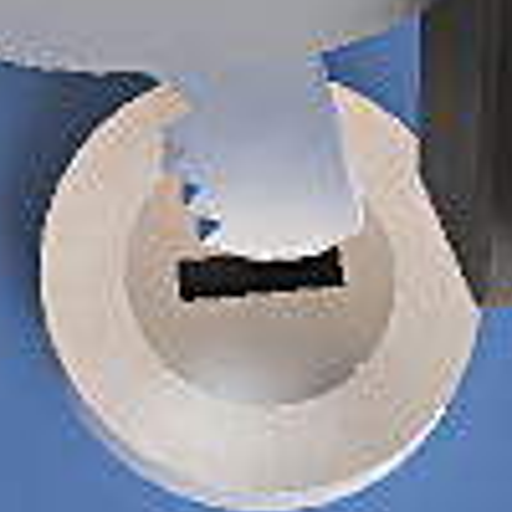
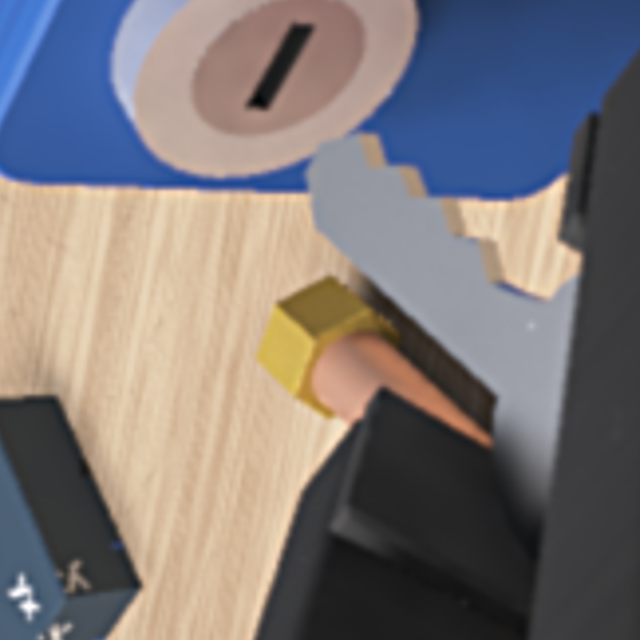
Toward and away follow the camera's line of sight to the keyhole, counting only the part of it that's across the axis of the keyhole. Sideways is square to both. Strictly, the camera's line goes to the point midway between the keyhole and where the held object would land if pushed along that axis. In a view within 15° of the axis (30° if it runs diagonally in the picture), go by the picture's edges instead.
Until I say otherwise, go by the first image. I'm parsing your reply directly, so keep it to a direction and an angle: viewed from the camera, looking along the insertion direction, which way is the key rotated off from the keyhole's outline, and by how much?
clockwise 5°

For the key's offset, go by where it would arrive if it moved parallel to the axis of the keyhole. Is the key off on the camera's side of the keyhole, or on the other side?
the camera's side

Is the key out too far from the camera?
No

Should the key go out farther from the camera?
Yes

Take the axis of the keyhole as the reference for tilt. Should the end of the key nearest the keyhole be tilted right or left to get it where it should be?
left

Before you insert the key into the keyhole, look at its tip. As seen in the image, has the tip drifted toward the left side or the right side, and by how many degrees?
The right side, 13 degrees

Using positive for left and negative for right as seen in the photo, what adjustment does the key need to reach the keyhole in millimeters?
+0.7 mm

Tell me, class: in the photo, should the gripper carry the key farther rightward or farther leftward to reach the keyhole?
It should carry it farther leftward.
